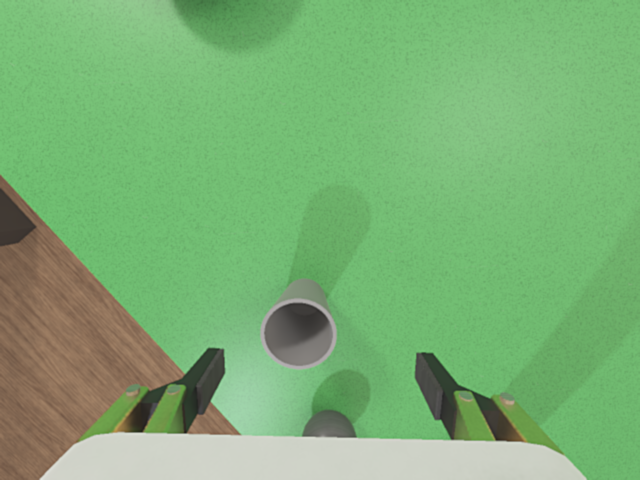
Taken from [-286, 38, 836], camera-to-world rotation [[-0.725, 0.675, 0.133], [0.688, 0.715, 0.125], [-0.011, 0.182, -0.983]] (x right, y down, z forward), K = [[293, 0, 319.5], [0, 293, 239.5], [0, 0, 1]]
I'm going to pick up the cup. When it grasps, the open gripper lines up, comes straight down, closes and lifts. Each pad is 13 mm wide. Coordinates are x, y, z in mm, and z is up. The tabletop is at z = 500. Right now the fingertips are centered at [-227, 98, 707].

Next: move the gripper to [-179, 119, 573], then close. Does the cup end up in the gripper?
Yes.

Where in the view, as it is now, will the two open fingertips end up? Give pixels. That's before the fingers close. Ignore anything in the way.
[252, 324] and [347, 326]

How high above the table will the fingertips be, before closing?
73 mm

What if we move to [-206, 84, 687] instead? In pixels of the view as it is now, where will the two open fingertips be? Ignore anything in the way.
[193, 345] and [358, 349]

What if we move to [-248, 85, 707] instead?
[234, 314] and [430, 318]

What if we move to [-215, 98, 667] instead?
[233, 334] and [380, 338]

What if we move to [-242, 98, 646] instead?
[269, 294] and [403, 297]
